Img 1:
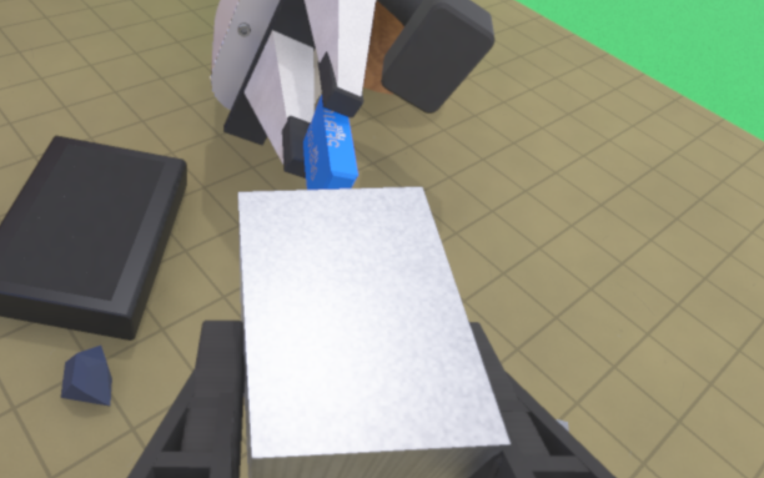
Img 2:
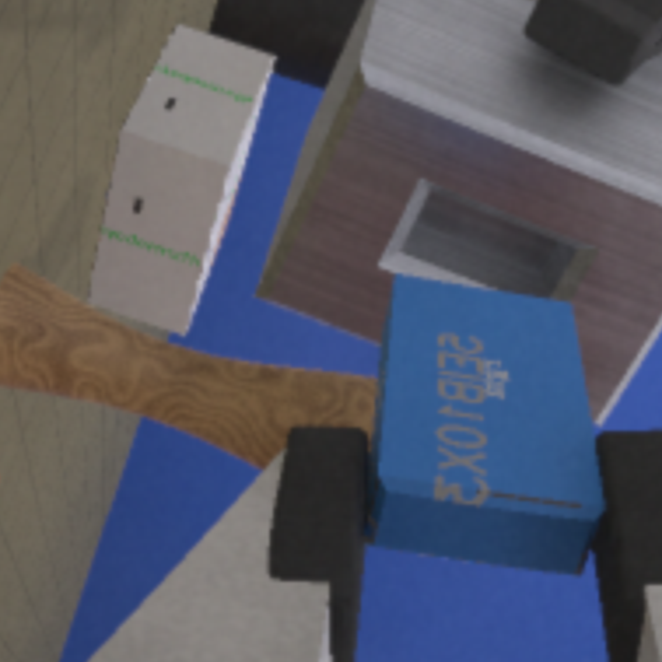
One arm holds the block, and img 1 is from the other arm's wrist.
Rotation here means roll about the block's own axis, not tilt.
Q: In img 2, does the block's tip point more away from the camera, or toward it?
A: away
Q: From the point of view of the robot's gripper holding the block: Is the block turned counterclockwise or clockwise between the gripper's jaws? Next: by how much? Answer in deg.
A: clockwise, 10.3 degrees
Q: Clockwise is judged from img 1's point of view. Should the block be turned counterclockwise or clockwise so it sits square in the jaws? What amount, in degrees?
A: clockwise, 10.3 degrees
